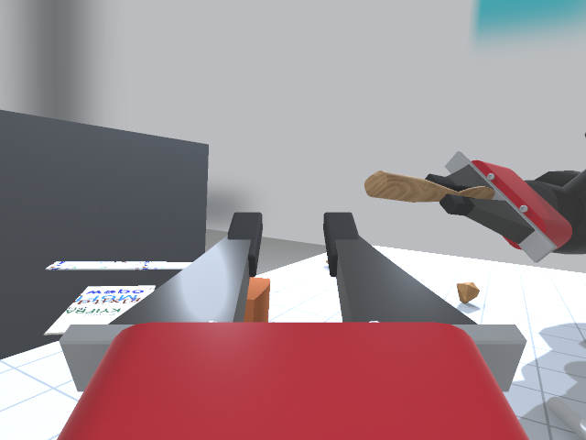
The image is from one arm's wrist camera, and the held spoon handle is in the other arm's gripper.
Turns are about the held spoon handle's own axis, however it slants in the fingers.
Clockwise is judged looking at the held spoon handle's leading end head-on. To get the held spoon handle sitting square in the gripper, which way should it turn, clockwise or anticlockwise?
Anticlockwise
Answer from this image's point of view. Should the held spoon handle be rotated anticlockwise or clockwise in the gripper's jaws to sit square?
Anticlockwise
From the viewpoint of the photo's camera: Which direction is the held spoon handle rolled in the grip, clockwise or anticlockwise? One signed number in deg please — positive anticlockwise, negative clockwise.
-13
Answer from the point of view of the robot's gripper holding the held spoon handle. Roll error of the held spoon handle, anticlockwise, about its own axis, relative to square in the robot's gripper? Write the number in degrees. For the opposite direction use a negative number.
13
